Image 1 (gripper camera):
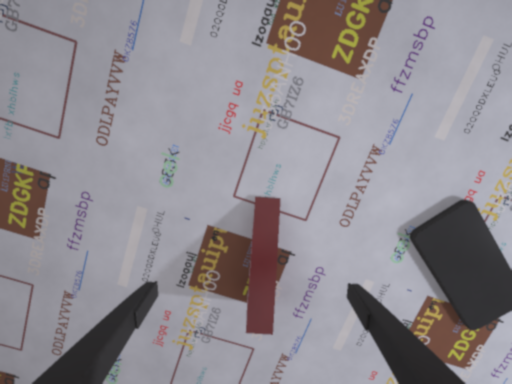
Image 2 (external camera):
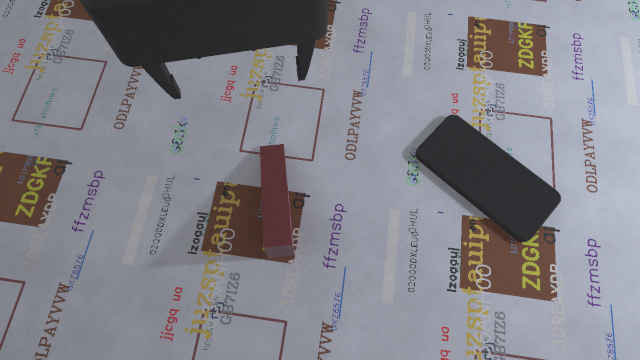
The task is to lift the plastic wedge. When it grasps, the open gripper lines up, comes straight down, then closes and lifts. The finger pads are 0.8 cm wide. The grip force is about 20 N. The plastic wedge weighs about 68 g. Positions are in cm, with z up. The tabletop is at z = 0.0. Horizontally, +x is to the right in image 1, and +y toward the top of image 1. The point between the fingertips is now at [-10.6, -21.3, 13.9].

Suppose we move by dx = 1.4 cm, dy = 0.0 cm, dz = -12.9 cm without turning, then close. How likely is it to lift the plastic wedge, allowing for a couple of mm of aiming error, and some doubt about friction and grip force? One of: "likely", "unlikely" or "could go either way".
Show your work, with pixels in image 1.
Open fingertips: [221, 211] and [314, 212]
Their height above the table: 1.0 cm
Way in: clear.
Between the pads: nothing. They close 0.1 cm short of it.
Answer: unlikely
